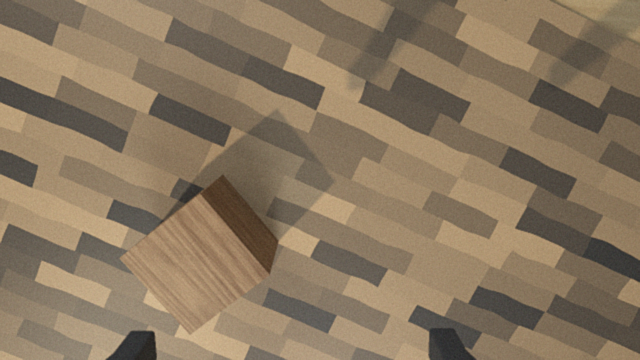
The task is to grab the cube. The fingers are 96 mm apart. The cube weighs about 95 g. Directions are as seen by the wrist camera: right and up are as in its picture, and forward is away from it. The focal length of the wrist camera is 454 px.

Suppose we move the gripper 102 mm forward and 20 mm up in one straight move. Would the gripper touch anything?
Yes

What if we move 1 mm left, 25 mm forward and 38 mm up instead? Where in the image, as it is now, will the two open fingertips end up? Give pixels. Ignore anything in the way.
(175, 229) and (411, 227)
